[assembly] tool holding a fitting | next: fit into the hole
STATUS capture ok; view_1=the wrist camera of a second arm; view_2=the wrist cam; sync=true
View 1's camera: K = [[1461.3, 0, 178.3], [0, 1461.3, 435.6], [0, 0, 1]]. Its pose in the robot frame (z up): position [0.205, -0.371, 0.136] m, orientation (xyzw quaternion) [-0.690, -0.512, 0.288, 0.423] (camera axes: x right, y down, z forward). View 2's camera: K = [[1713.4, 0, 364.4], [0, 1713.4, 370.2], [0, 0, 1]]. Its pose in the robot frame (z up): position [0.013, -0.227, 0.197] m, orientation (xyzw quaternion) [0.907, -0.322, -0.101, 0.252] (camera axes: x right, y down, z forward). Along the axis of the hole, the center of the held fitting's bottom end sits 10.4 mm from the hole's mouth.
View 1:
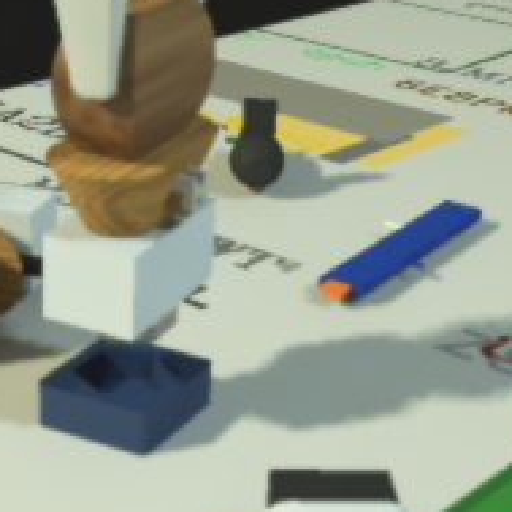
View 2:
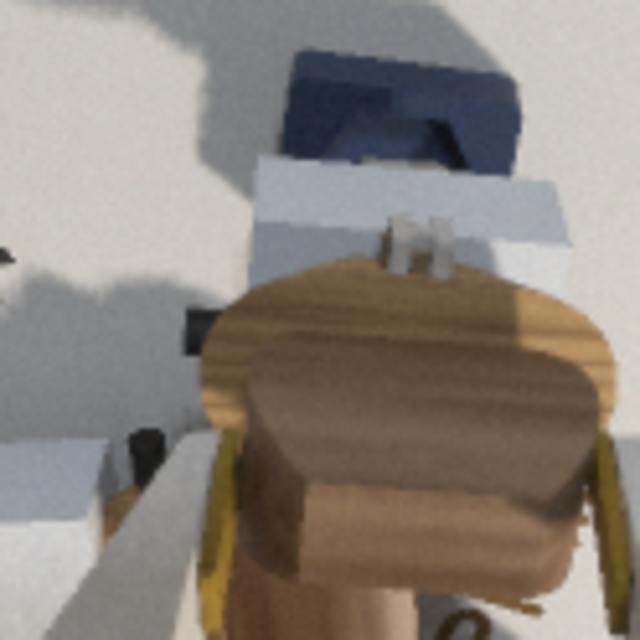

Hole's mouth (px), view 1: x=126, y=371
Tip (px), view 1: x=129, y=324
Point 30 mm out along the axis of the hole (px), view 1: x=129, y=227
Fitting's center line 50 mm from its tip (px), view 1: x=136, y=69
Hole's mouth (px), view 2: x=393, y=187
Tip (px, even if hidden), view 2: x=395, y=222
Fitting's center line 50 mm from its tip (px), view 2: x=415, y=460
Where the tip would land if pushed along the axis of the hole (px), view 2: x=396, y=183
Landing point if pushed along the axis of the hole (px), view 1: x=128, y=372

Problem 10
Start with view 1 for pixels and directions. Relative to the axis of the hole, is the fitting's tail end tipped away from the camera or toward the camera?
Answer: Toward

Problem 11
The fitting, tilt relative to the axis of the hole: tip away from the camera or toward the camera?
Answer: Away

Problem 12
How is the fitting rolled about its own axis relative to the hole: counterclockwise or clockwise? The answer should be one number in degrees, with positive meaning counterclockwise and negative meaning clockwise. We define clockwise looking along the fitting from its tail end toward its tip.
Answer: 1.5

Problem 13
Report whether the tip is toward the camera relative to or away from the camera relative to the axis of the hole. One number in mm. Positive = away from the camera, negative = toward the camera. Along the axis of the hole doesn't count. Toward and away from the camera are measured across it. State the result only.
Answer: -0.5

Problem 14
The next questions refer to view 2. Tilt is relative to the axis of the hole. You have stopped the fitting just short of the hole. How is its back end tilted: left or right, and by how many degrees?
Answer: Right, 2.2°
